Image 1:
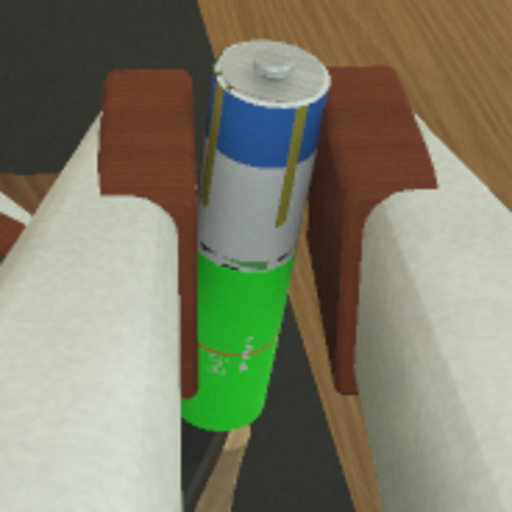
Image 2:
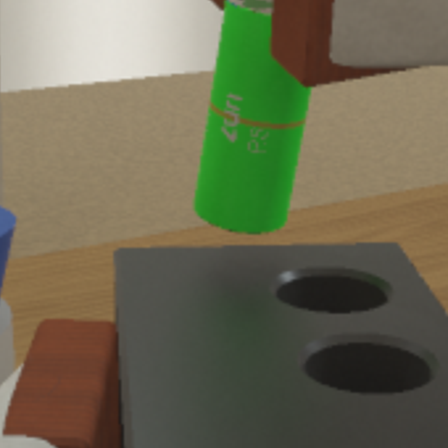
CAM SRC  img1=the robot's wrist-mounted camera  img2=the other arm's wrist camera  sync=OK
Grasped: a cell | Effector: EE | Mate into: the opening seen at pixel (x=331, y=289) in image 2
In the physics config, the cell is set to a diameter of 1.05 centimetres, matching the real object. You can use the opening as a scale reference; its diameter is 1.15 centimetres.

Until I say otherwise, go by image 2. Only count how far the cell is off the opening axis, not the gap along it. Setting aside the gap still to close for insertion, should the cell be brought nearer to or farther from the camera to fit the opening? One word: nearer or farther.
nearer
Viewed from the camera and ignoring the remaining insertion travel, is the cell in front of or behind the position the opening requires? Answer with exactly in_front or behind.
behind
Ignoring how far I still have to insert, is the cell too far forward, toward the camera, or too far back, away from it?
It's too far back.
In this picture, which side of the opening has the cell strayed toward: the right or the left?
It has strayed toward the left.
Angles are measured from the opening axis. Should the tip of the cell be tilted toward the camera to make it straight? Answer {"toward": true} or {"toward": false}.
{"toward": true}
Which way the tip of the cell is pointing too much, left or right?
It points too much to the left.
